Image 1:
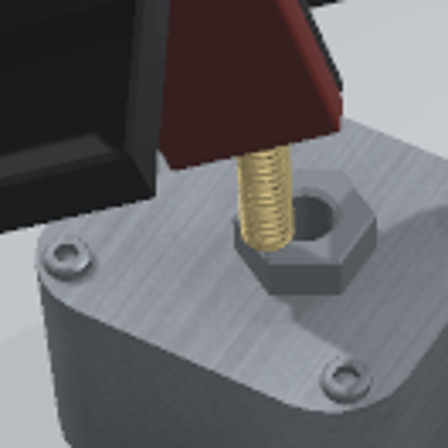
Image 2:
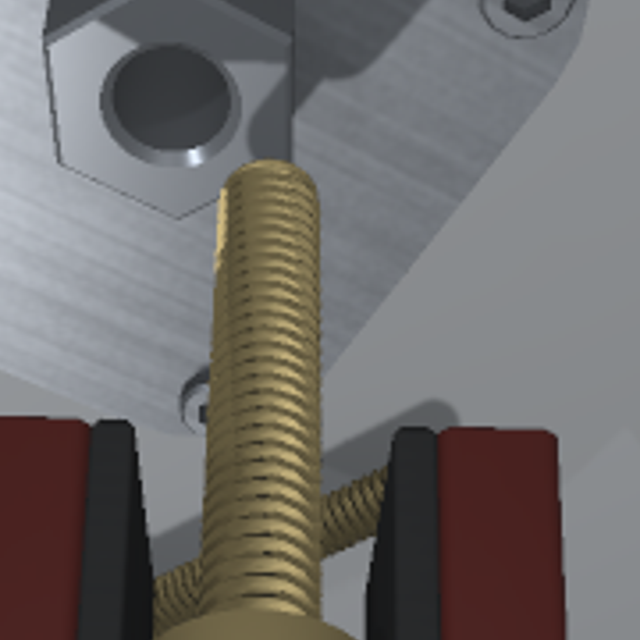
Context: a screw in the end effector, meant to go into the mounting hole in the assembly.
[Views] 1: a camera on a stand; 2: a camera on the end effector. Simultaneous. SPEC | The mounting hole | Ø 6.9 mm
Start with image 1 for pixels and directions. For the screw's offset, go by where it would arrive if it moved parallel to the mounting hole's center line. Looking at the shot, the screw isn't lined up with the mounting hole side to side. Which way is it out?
Left
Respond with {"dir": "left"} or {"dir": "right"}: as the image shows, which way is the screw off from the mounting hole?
{"dir": "left"}
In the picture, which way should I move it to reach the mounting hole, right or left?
right
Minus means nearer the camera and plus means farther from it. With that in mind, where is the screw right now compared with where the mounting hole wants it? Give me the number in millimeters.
-6 mm
